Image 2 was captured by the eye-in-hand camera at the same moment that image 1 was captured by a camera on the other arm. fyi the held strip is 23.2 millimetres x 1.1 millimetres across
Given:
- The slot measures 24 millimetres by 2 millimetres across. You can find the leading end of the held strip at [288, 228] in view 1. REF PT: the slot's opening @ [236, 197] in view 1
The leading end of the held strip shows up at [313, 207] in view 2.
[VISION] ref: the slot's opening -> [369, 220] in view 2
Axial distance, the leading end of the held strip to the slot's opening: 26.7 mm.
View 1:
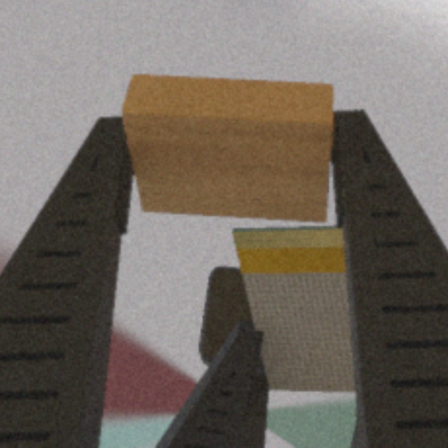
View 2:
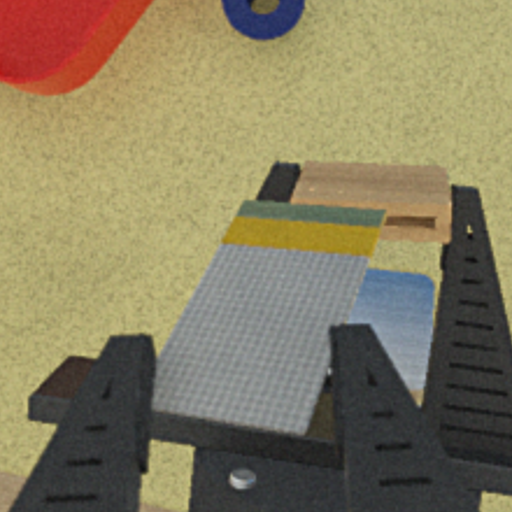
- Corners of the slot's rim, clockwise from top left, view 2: [305, 212], [435, 218], [435, 228], [305, 222]
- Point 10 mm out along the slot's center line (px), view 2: [367, 240]
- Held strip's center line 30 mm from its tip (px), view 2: [244, 356]
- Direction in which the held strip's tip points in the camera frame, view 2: [0.30, -0.63, 0.72]
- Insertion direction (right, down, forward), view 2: [0.10, -0.32, 0.94]
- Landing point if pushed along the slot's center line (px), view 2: [328, 157]
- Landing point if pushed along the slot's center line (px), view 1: [288, 141]

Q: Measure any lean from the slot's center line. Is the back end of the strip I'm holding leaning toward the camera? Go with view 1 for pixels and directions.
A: Yes.

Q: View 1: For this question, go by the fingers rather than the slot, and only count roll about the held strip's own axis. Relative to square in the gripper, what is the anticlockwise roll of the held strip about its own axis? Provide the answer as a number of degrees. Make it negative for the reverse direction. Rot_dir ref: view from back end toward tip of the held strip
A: 10

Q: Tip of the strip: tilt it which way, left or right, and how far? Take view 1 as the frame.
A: 10° to the right

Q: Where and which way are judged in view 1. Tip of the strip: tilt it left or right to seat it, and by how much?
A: Right by 10°

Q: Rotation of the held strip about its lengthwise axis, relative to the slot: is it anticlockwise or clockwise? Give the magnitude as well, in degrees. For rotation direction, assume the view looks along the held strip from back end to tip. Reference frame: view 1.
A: Anticlockwise, 6°

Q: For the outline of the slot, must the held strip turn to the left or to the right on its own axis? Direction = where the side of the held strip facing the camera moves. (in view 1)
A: Right

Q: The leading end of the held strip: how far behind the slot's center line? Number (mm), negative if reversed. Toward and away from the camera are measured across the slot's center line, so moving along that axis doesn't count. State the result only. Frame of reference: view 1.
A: 11
